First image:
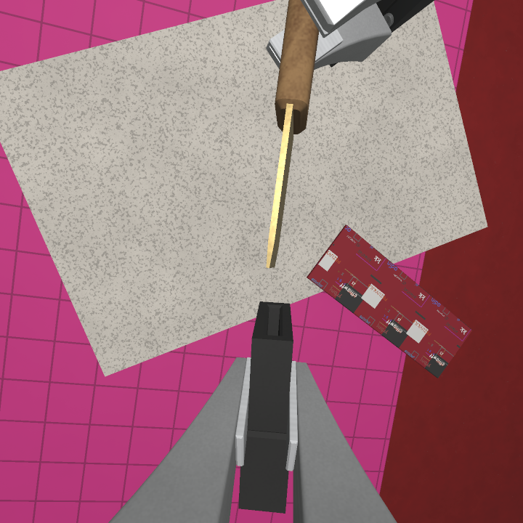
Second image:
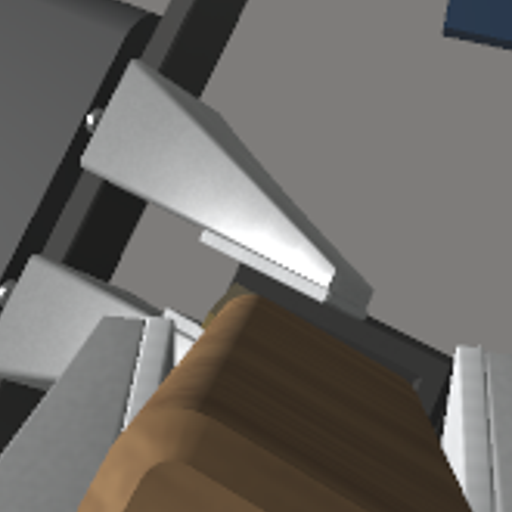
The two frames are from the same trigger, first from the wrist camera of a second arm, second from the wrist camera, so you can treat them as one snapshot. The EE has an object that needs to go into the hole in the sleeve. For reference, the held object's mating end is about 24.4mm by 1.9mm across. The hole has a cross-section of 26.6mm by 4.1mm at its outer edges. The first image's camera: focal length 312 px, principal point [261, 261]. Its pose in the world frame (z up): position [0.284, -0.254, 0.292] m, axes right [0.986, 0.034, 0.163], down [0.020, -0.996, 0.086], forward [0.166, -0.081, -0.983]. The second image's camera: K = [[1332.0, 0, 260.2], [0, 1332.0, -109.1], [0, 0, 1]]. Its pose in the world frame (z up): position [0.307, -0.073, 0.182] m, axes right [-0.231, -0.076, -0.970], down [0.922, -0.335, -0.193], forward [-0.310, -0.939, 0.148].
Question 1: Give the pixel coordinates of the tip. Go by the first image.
[270, 267]
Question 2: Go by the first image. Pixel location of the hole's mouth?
[273, 318]
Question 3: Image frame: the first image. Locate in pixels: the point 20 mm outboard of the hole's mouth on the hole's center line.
[277, 261]
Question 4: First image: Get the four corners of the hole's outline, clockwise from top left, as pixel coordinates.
[269, 305], [280, 306], [279, 334], [266, 333]
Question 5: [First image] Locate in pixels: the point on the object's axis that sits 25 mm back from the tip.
[281, 193]
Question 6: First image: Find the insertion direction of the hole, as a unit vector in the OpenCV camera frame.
[-0.05, 0.98, 0.19]
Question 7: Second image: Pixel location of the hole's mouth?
[325, 351]
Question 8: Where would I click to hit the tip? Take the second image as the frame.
[312, 331]
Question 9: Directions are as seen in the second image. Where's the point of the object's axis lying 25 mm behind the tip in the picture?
[311, 353]
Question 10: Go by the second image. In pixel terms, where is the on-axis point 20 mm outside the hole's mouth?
[305, 345]
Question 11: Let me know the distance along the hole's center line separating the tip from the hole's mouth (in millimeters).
17.8
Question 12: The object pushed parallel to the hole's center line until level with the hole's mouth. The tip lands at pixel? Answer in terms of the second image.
[329, 337]
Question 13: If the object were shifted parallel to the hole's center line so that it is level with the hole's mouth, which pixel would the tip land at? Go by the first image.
[267, 318]
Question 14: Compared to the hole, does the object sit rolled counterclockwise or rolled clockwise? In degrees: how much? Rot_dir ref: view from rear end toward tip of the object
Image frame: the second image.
4° clockwise
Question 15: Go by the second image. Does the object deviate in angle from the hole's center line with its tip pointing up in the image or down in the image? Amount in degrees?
9° up
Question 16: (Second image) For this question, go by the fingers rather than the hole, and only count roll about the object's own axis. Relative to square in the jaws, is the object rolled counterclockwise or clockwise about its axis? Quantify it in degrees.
24° clockwise
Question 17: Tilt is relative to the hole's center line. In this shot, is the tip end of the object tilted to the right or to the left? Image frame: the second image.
It's tilted to the left.
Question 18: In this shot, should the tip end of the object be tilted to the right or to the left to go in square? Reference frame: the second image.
It should be tilted to the right.
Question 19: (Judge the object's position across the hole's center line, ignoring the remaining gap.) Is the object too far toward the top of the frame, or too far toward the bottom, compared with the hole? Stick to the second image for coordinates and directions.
Too far toward the top
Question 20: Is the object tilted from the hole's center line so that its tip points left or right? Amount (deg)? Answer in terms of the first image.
4° left
